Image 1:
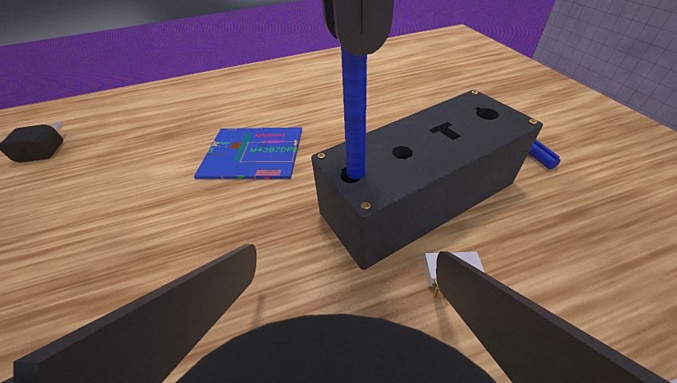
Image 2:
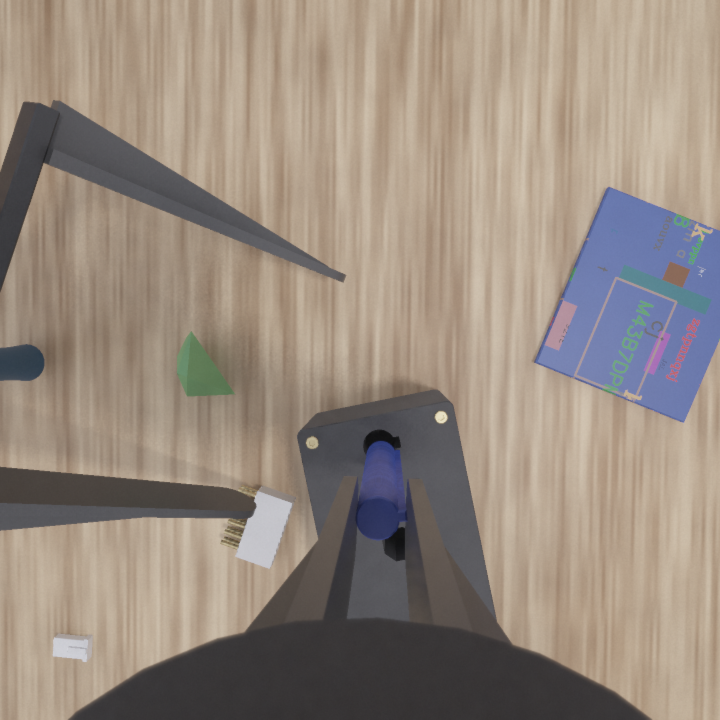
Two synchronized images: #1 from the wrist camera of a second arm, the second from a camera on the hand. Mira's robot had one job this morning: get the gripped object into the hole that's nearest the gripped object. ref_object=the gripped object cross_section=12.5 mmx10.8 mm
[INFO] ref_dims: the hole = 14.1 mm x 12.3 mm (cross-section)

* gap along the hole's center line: 0 mm
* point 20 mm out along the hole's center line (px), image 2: [378, 455]
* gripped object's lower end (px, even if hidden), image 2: [381, 455]
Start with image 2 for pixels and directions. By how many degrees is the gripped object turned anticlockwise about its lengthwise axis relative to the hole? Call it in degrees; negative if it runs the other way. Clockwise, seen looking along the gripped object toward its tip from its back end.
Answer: -6
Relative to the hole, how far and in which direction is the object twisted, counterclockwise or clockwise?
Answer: It's twisted 6° clockwise.
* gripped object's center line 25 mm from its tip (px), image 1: [355, 138]
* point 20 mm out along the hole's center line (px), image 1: [349, 148]
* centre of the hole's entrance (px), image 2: [379, 445]
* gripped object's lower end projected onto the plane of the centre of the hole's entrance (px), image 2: [381, 455]
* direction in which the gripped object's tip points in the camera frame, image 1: [0.05, 0.69, 0.72]
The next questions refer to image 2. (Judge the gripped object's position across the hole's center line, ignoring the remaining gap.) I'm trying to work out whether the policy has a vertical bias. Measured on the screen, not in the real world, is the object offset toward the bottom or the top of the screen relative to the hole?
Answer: Bottom
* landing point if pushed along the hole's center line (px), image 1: [355, 173]
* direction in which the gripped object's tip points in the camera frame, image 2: [0.03, -0.03, 1.00]
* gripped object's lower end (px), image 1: [355, 173]
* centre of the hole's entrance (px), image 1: [350, 175]
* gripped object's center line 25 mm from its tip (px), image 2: [380, 468]
